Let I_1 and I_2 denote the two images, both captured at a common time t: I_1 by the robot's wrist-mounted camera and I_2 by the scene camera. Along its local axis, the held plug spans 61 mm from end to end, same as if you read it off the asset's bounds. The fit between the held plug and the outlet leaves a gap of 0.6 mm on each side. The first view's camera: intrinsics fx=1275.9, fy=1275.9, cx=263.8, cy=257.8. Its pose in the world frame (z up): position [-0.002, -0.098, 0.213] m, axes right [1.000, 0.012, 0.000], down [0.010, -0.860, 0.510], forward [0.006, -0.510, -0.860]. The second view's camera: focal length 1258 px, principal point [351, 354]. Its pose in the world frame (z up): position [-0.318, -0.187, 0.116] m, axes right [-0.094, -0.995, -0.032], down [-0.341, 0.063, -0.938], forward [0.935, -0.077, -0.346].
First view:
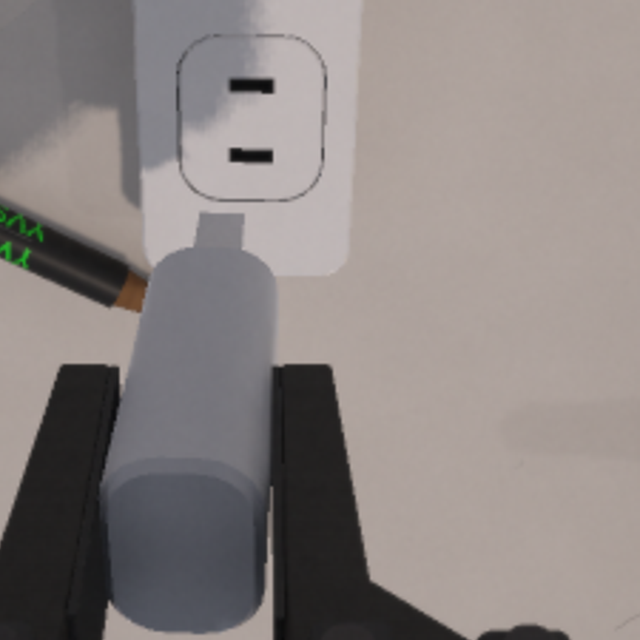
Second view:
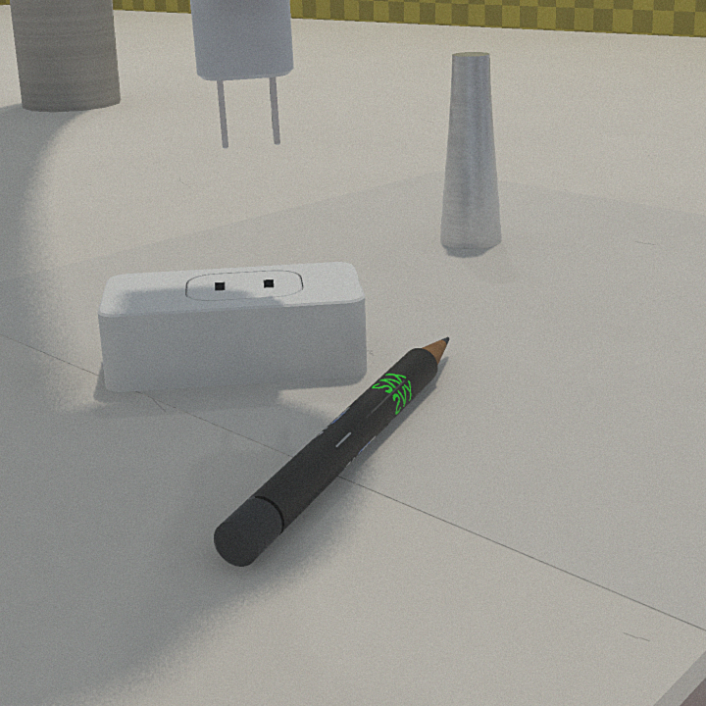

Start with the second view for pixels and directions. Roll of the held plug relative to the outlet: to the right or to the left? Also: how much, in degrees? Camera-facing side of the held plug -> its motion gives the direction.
right, 1°
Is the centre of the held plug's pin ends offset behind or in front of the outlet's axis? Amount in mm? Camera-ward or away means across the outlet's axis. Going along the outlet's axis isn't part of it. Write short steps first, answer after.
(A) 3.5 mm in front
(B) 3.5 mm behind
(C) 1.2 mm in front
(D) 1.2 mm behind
The second view: tip at [251, 144], outlet at [244, 285]
The first view: tip at [223, 256], outlet at [251, 121]
Let g be the gap along the axis, d the offset away from the second view's camera, and s the offset to the right in the second view
s ≈ 3.9 mm
In the second view it looks 34.6 mm out along the axis: 0.96 g + 0.29 d = 34.6
In the first view it looks -3.5 mm across the axis (right is positive): 1.0 d + 0.01 s = -3.5
Solving: g = 37.1 mm, d = -3.5 mm
So: A
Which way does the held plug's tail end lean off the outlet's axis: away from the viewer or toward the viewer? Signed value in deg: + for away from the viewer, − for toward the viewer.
-2
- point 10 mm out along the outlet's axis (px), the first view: [250, 147]
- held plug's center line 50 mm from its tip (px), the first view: [191, 484]
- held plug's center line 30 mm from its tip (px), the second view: [241, 20]
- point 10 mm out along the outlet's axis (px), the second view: [241, 247]
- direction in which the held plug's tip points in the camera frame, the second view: [0.05, 0.92, 0.38]
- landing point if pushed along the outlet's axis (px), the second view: [259, 288]
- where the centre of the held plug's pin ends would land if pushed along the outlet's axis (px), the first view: [229, 142]
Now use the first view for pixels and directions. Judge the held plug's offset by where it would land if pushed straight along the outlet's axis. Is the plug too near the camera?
No
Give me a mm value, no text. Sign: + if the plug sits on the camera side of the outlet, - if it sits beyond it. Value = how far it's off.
-4.0
